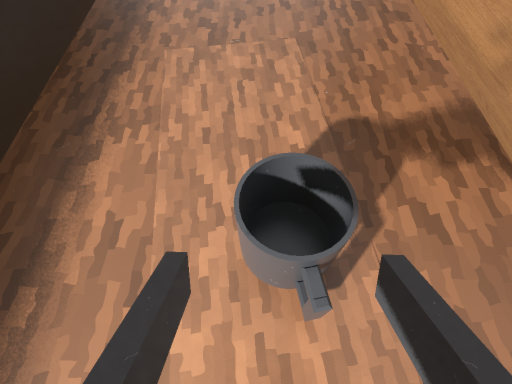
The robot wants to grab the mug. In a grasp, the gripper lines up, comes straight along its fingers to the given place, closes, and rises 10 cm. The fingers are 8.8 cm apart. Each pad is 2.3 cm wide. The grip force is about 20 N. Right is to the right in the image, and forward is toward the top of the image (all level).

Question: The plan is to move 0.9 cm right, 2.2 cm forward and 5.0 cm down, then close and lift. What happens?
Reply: It's held firmly, and lifts cleanly.

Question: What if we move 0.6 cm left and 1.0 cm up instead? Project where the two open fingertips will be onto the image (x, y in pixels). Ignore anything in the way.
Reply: (170, 266) and (371, 269)

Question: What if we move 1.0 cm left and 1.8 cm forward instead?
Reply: (173, 237) and (349, 239)

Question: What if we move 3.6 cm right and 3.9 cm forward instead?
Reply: (264, 200) and (428, 202)

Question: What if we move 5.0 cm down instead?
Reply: (206, 294) and (348, 297)

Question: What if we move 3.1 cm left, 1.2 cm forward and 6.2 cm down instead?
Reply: (166, 279) and (295, 282)

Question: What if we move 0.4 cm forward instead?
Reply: (190, 263) and (375, 266)

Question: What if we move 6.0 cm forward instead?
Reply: (202, 169) and (354, 170)
